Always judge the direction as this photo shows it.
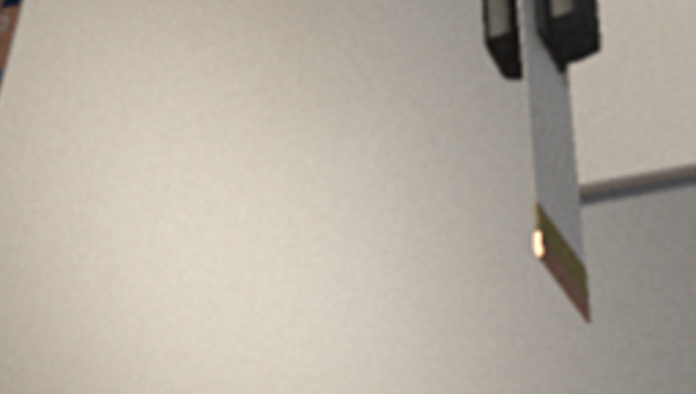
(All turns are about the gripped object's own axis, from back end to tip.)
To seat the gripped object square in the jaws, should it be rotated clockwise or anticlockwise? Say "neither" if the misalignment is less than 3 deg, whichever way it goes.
Clockwise
